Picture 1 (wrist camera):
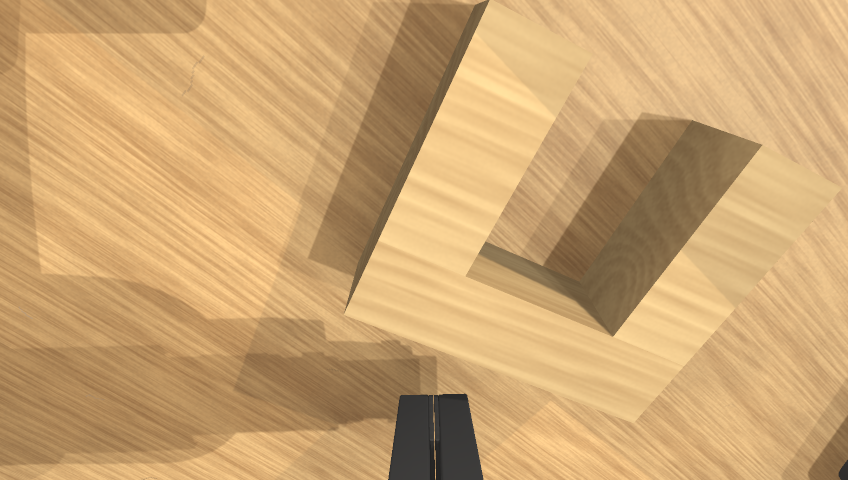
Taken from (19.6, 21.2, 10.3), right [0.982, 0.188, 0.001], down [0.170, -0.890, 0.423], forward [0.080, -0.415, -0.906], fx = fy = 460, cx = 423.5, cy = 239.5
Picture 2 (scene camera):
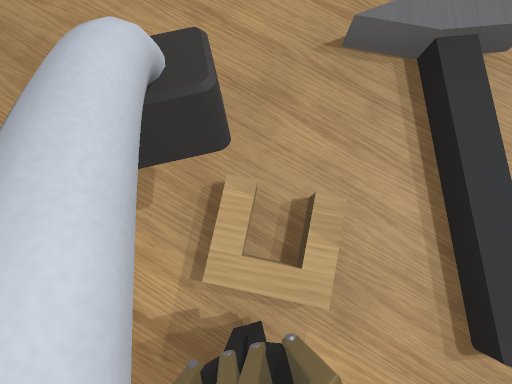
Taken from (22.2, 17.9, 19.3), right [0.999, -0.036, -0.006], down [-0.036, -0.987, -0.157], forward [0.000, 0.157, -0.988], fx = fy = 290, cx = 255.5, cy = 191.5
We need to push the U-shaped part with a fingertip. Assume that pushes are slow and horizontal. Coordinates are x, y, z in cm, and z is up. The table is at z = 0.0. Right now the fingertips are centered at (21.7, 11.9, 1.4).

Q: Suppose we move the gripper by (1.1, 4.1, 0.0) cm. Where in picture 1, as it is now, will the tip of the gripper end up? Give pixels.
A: (517, 301)

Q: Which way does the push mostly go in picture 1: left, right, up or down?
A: up

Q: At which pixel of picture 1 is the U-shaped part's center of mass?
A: (548, 249)

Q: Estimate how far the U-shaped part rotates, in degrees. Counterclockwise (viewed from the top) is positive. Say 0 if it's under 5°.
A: 0

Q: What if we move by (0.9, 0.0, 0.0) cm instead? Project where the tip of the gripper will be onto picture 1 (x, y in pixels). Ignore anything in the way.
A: (469, 431)
